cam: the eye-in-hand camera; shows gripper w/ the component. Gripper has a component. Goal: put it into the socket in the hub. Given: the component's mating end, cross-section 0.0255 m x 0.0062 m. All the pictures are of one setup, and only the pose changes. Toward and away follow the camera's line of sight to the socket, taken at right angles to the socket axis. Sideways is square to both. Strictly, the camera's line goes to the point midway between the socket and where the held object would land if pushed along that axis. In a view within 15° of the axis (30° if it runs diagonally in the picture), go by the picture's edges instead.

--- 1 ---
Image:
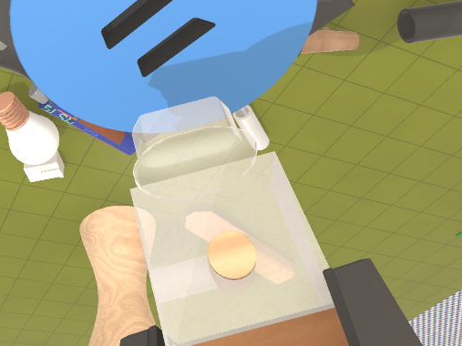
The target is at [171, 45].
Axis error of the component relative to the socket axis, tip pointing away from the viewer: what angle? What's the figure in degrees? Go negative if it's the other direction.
-10

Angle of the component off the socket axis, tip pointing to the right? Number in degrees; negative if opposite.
-5

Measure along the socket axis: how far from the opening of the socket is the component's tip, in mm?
19.3 mm

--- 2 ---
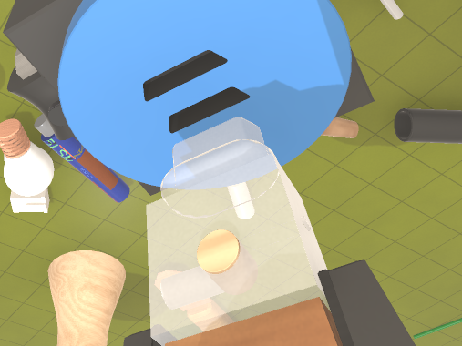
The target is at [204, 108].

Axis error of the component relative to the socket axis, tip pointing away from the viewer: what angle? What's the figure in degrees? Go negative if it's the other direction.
0

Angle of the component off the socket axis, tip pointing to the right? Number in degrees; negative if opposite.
0

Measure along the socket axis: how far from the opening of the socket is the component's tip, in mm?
12.0 mm

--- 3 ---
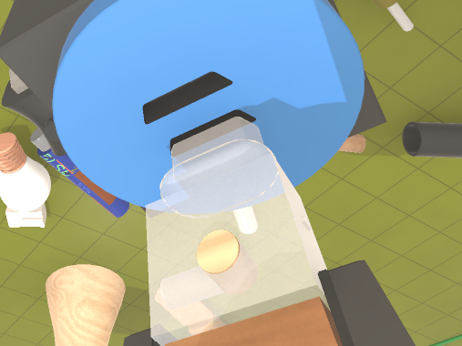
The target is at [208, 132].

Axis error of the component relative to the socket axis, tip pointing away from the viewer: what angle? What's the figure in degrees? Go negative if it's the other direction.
0

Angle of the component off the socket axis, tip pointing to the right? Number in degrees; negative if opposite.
0

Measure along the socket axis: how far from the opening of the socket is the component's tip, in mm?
2.2 mm

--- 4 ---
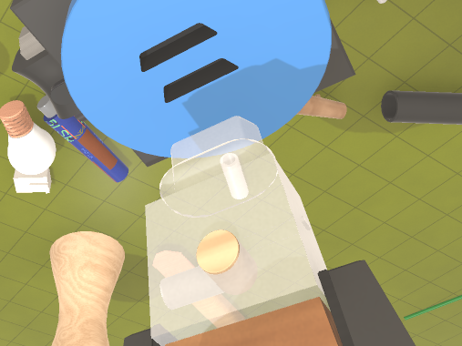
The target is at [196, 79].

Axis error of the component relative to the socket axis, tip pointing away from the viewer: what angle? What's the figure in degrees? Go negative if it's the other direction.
0

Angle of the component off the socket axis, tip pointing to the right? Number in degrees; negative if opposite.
0

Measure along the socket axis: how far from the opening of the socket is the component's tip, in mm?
26.0 mm

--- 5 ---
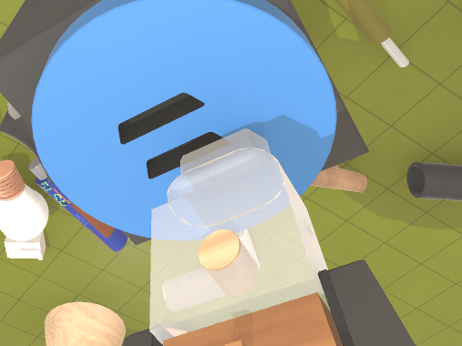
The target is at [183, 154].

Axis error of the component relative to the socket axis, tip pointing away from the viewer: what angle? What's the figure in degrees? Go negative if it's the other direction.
0

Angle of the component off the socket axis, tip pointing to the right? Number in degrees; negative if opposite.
0

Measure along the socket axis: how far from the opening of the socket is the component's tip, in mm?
0.2 mm

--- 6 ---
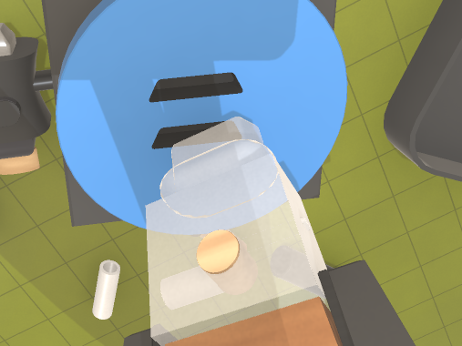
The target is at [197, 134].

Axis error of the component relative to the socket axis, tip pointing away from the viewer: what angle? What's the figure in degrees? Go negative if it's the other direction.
-10

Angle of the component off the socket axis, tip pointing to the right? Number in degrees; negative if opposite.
11

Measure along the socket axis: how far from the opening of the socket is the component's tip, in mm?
5.3 mm

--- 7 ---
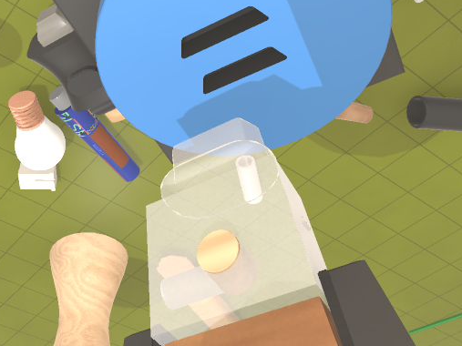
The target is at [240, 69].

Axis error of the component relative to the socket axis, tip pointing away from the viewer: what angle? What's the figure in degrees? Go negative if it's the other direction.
0

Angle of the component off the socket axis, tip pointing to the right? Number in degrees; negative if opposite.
0

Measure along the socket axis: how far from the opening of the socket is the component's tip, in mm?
17.9 mm

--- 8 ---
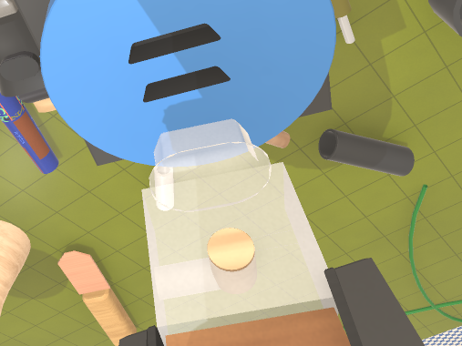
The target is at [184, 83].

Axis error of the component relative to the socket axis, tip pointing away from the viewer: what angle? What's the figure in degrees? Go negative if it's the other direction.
-2

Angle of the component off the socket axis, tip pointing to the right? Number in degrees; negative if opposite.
-2

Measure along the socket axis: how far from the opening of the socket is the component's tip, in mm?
15.2 mm
